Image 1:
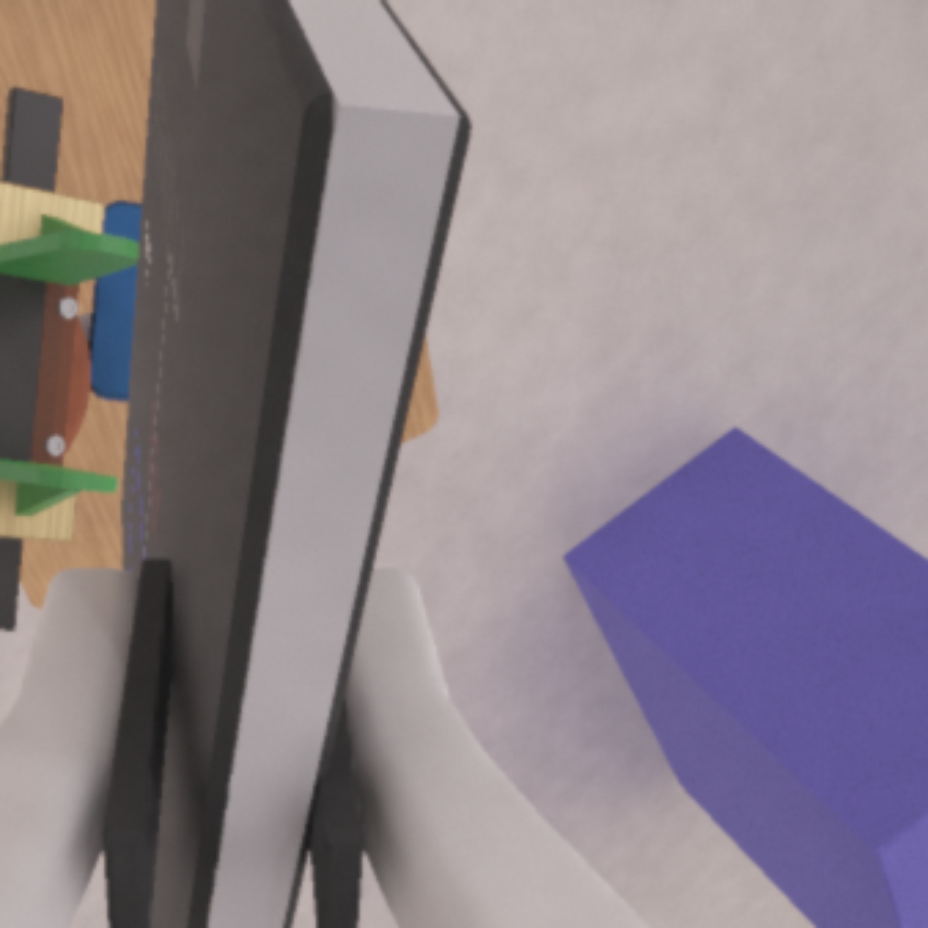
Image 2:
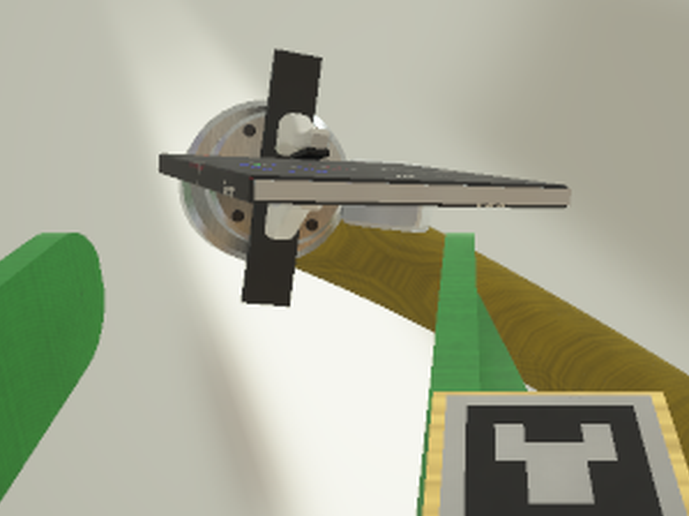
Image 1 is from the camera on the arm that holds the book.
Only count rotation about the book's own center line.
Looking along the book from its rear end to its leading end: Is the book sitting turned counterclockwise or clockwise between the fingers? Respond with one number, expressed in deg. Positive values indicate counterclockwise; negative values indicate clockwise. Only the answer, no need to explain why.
-6.5
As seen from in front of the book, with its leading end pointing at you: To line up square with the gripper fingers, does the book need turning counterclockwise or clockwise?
Clockwise
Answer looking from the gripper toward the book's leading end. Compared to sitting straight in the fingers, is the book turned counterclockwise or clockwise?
Clockwise
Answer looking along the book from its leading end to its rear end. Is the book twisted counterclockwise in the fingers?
Yes
